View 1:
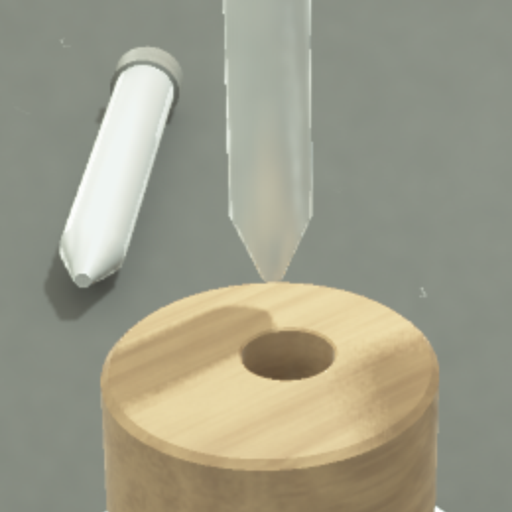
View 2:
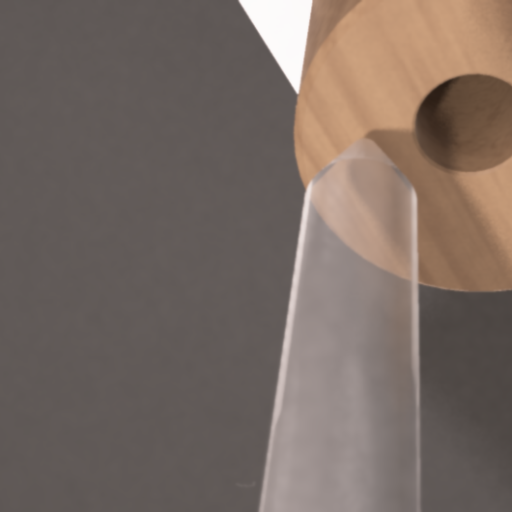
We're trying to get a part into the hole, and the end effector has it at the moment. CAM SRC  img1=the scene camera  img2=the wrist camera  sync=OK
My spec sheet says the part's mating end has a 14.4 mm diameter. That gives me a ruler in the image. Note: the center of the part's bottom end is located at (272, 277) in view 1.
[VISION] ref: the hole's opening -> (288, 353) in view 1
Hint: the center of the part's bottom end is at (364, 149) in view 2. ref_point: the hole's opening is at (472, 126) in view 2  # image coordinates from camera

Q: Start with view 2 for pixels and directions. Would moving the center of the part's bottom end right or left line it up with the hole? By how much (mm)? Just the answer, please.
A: Right, 15 mm
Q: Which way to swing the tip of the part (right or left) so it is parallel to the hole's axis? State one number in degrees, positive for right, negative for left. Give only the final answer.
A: -0.9
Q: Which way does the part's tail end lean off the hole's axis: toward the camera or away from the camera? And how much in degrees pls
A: Away, 0.3 degrees
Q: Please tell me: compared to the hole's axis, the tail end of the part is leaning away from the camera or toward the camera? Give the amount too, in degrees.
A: Away, 0.3 degrees
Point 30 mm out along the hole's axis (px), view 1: (287, 203)
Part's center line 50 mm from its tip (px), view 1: (267, 21)
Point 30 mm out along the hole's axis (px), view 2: (488, 258)
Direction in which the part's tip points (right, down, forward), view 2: [0.06, -0.64, 0.77]
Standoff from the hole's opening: 7 mm
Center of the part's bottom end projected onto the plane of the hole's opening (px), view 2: (365, 124)
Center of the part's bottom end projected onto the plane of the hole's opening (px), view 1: (272, 308)
